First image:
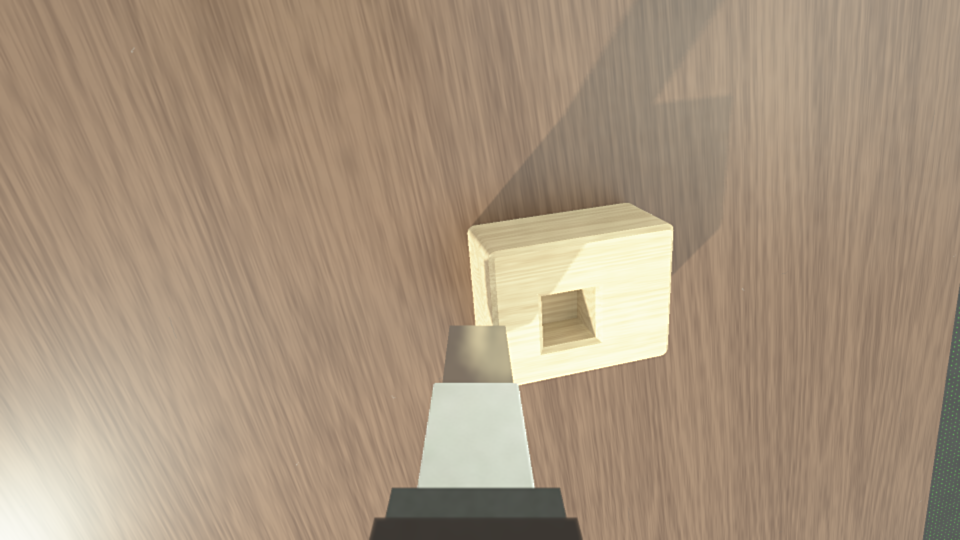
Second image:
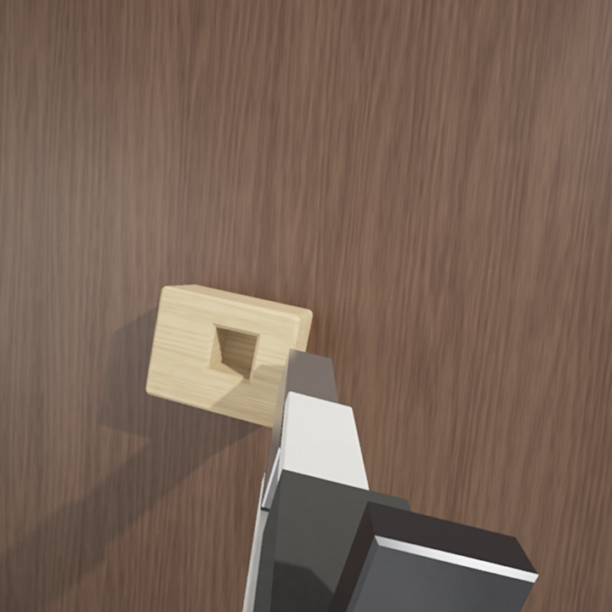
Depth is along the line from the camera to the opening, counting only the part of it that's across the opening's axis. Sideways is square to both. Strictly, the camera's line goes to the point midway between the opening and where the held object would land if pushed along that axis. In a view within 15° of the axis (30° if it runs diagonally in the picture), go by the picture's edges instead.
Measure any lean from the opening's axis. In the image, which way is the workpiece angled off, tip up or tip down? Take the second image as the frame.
Tip up
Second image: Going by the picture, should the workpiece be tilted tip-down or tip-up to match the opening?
tip-down
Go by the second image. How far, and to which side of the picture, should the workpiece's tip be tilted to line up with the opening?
11° to the right
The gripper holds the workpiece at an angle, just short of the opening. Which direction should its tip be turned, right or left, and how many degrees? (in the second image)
Right, 11 degrees
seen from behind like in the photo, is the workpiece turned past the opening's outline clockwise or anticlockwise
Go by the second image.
clockwise
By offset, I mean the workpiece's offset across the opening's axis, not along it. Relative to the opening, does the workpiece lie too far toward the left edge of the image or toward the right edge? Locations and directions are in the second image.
It lies too far toward the right edge.
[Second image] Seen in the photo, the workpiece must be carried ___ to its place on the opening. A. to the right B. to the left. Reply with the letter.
B
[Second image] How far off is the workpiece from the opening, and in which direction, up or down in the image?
6.5 mm down
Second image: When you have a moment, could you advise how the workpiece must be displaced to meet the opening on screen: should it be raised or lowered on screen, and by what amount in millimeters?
Raised, 6.5 mm
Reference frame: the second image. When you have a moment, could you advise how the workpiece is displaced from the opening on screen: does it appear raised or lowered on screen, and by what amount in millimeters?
Lowered, 6.5 mm
